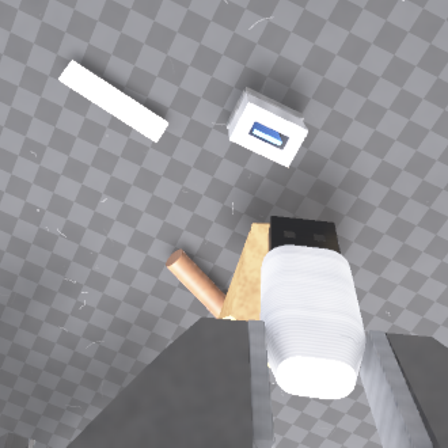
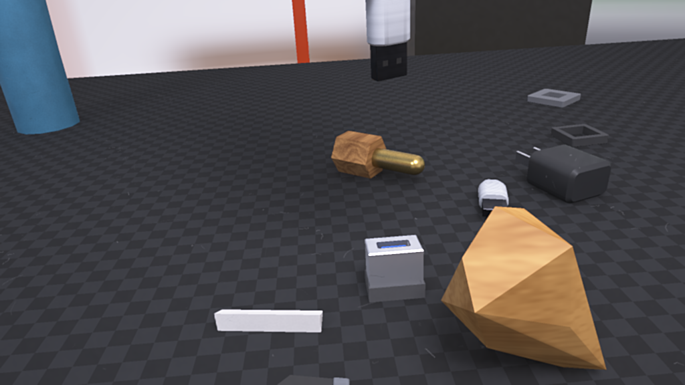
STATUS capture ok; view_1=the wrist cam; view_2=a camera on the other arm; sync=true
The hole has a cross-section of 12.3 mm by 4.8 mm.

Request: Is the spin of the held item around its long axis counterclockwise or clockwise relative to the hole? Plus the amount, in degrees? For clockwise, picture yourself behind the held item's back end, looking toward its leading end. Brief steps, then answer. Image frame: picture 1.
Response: Across its leading end, its midline runs from (269, 224) to (332, 231)
Matched to the hole, that would run from (272, 215) to (328, 241)
So it's rolled about 22° counterclockwise
=> Counterclockwise, 22°

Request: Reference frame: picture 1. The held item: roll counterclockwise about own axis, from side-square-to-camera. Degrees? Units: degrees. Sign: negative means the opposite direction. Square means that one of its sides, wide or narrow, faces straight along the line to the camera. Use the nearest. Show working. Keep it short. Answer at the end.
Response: Across its leading end, its midline runs from (269, 224) to (332, 231)
Square to the camera, that would run from (269, 230) to (333, 226)
So it's rolled about 12° clockwise
=> -12

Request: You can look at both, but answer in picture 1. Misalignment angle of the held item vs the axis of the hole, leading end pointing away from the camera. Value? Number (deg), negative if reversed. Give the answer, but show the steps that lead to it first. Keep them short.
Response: Leading end at (301, 228)
30 mm back along its center line: (313, 356)
If it were straight, that would be at (335, 333)
The difference has a component of 18.5 px farther from the camera
At about 6.38 px/mm, that's 18.5 / 6.38 = 2.9 mm
Its back end leans asin(2.9 / 30) = 6° that way, so its leading end points closer to the camera
=> -6

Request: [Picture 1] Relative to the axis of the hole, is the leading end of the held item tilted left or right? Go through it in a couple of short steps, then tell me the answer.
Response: Leading end at (301, 228)
30 mm back along its center line: (313, 356)
If it were straight, that would be at (335, 333)
The difference has a component of 27.5 px left
At about 7.53 px/mm, that's 27.5 / 7.53 = 3.7 mm
Its back end leans asin(3.7 / 30) = 7° that way, so its leading end points right
=> Right
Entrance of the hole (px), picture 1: (268, 135)
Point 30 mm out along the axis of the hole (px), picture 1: (279, 169)
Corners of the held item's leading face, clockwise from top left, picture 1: (270, 214), (334, 221), (331, 241), (268, 234)
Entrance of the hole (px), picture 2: (393, 244)
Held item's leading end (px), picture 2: (389, 77)
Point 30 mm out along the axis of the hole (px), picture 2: (391, 171)
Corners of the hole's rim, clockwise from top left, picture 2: (376, 242), (407, 240), (409, 245), (378, 248)
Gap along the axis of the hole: 64.1 mm
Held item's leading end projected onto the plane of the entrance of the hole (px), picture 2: (392, 242)
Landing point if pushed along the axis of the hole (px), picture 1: (270, 132)
